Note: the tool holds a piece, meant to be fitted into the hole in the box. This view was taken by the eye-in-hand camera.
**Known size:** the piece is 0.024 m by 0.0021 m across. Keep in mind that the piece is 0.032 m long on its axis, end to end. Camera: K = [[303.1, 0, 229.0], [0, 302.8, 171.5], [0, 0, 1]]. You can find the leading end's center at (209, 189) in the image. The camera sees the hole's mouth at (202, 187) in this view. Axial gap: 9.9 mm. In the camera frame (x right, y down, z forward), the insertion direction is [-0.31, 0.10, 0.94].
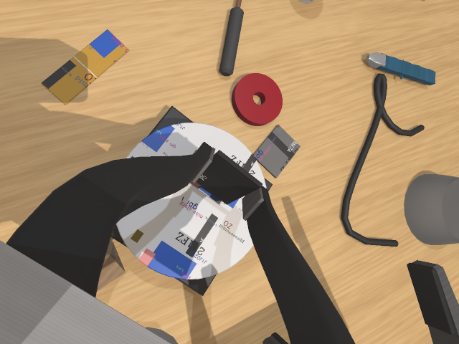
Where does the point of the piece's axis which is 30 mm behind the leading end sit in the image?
(238, 170)

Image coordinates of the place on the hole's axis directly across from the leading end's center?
(207, 186)

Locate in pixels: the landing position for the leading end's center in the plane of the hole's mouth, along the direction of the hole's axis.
(204, 190)

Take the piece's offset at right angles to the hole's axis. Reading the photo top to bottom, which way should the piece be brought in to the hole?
Toward the top

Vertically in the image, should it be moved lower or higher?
Higher

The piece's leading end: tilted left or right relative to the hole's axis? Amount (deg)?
left, 10.4 degrees

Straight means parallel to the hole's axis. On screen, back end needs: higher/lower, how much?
Lower, 13.8°

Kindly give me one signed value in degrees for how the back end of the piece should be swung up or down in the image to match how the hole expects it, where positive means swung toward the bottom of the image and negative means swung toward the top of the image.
+13.8°

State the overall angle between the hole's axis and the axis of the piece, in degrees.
17.4 degrees
